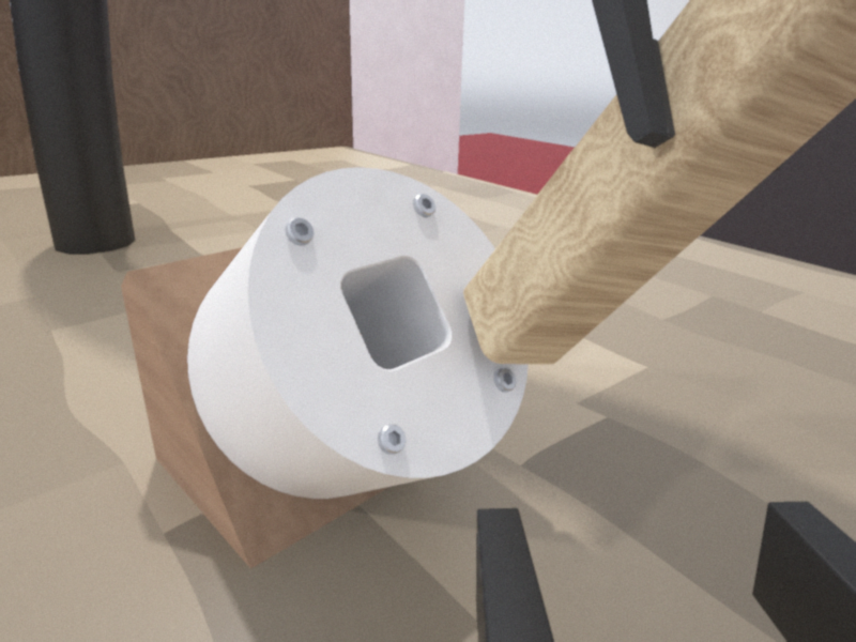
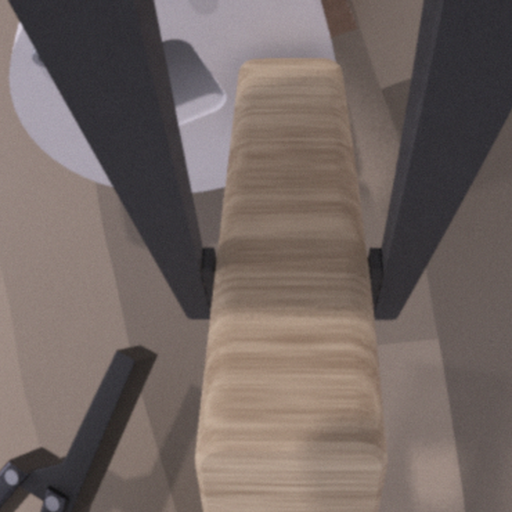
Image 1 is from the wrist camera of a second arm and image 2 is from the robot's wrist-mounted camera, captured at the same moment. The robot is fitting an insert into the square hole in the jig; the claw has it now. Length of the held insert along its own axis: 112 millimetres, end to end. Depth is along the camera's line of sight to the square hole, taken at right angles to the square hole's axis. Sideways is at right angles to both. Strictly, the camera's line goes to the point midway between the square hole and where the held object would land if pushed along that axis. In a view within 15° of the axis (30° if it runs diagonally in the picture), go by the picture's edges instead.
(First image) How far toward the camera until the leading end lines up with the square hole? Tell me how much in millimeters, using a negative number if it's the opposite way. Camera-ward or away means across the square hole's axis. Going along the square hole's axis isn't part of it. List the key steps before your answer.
The first image: leading end at (509, 325), square hole at (398, 310)
The second image: leading end at (290, 102), square hole at (161, 89)
Let g be the gap along the axis, d the offset away from the first image's camera, and s the offset downward in the first image
s ≈ 17.2 mm
In the first image it looks 23.1 mm out along the axis: 0.62 g + 0.78 d - 0.07 s = 23.1
In the second image it looks 3.0 mm out along the axis: 0.66 g - 0.43 d + 0.62 s = 3.0
Solving: g = 5.7 mm, d = 26.6 mm
So: 26.6
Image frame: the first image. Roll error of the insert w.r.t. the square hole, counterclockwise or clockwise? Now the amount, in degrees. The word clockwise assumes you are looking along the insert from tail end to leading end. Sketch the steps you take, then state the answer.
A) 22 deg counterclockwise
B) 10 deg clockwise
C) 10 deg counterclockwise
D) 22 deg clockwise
Across its leading end, its midline runs from (497, 290) to (523, 363)
Matched to the square hole, that would run from (484, 292) to (535, 360)
So it's rolled about 22° clockwise
So: D
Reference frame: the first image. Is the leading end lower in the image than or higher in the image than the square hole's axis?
Lower
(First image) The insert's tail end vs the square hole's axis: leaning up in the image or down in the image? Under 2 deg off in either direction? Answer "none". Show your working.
Leading end at (509, 325)
50 mm back along its center line: (633, 194)
If it were straight, that would be at (670, 249)
The difference has a component of 65.9 px up in the image
At about 4.8 px/mm, that's 65.9 / 4.8 = 13.7 mm
Its tail end leans asin(13.7 / 50) = 16° that way, so its leading end points down in the image
So: Up
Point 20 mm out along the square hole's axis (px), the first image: (445, 280)
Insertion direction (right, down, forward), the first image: [-0.56, 0.32, 0.77]
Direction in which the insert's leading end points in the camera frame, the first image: [-0.42, 0.56, 0.72]
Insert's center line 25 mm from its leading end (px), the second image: (291, 154)
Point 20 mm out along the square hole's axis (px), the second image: (162, 145)
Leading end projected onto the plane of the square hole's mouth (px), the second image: (288, 87)
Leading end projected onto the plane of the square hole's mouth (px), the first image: (496, 331)
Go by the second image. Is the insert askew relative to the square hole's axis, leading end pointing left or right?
Right
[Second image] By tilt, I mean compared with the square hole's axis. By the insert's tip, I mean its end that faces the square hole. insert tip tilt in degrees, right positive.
6
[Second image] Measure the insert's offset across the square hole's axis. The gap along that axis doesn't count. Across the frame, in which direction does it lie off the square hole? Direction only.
right
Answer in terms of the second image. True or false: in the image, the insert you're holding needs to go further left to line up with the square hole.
True
